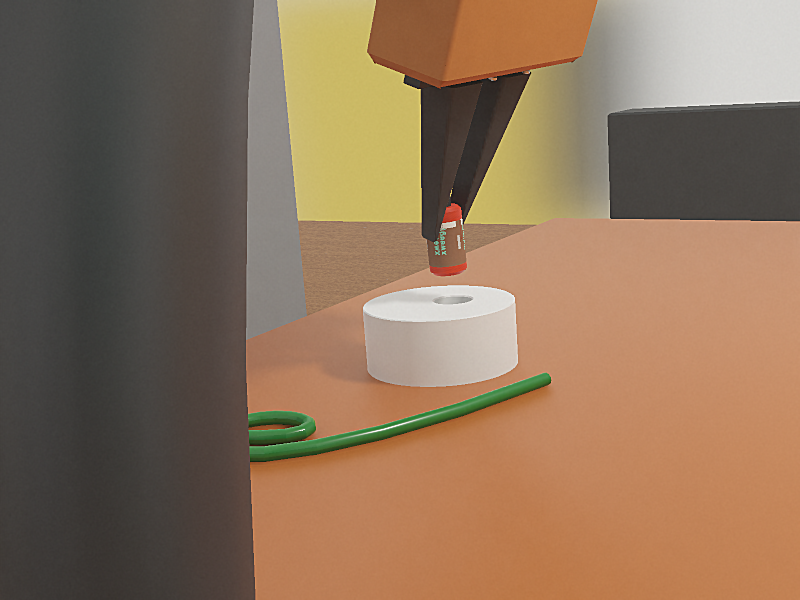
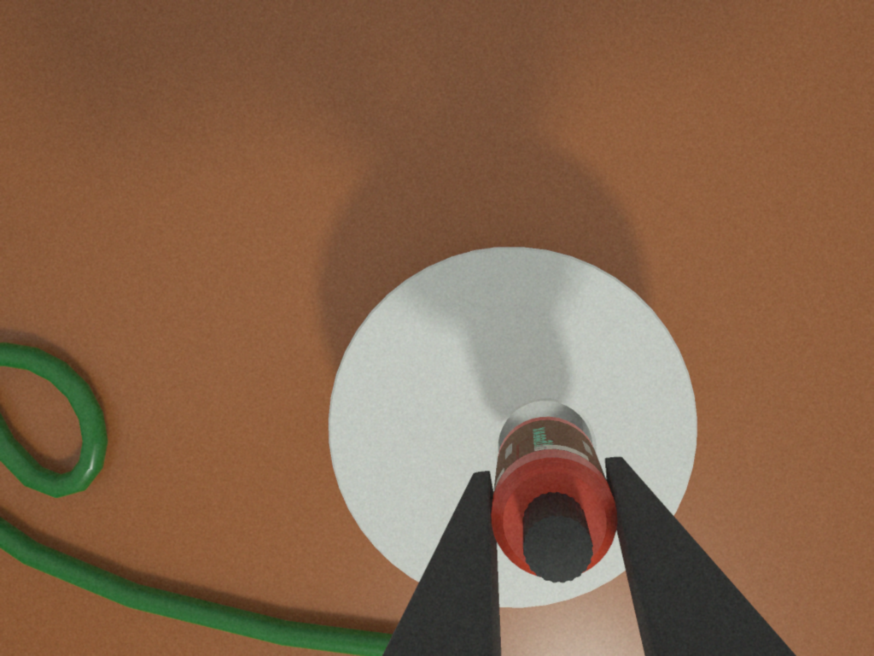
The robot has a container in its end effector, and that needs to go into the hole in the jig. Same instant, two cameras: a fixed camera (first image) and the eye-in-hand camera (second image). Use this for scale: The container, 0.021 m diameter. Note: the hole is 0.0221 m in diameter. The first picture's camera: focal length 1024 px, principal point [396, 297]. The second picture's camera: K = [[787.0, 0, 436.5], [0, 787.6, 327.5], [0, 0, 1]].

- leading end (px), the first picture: [448, 272]
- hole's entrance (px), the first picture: [452, 299]
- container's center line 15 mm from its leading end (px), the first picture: [446, 246]
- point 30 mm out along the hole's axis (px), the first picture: [449, 247]
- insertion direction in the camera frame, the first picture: [0.07, 0.97, 0.22]
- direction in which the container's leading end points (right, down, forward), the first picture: [0.12, 0.96, 0.24]
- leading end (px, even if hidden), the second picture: [546, 463]
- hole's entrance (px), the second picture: [545, 448]
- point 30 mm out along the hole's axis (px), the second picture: [558, 487]
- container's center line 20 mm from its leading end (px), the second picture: [550, 490]
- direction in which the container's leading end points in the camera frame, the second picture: [0.10, -0.09, 0.99]
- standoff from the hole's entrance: 1.6 cm
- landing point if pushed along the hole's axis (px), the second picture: [540, 444]
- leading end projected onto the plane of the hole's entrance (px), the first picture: [450, 299]
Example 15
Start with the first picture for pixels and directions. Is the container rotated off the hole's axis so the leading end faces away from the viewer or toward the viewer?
away
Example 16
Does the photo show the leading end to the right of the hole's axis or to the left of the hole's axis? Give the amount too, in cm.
left, 0.1 cm
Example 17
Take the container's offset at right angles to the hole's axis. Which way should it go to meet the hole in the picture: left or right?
Right
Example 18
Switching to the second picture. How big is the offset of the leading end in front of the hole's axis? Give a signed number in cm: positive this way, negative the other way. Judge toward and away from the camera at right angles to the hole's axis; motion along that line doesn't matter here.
0.1
